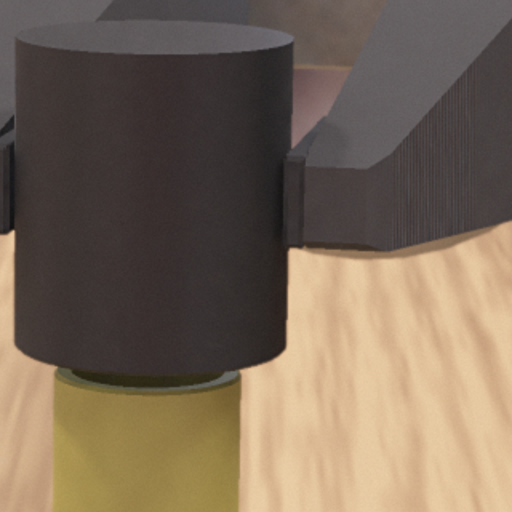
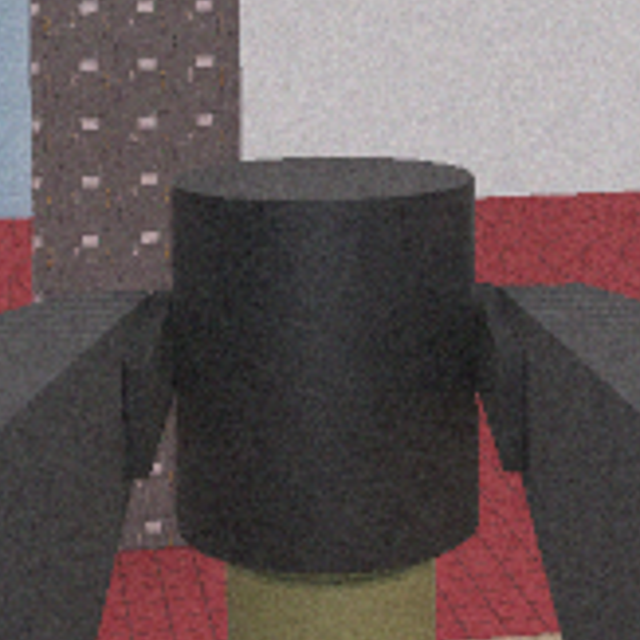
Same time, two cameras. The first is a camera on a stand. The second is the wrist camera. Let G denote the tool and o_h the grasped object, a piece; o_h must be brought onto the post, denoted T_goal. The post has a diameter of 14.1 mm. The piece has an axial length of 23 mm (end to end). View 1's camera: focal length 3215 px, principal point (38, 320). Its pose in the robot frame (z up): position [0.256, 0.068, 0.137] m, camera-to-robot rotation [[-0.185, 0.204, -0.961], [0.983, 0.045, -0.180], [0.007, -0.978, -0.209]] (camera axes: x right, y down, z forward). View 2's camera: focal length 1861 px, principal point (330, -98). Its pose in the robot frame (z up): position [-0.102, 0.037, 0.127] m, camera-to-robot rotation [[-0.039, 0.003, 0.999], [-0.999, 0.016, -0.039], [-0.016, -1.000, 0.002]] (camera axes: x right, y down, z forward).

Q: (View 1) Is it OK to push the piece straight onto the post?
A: Yes. It's lined up and straight, so slide it straight on.
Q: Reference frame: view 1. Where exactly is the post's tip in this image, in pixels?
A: (147, 370)
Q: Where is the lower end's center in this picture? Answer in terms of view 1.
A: (150, 346)
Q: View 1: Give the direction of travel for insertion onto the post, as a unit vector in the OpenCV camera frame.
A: [-0.01, 0.98, 0.21]
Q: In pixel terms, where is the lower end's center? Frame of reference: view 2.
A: (328, 522)
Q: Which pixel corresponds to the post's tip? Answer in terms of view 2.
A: (330, 548)
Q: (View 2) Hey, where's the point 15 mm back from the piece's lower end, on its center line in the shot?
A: (324, 299)
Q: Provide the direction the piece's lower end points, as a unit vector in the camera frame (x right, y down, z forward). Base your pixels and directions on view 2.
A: [0.02, 1.00, 0.00]
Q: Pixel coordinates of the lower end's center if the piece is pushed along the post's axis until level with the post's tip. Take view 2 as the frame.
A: (328, 549)
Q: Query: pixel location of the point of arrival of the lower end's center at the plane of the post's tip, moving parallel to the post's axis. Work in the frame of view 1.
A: (149, 369)
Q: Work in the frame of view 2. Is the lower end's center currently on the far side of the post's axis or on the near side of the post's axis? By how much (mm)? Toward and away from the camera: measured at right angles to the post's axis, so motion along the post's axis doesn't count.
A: 0 mm
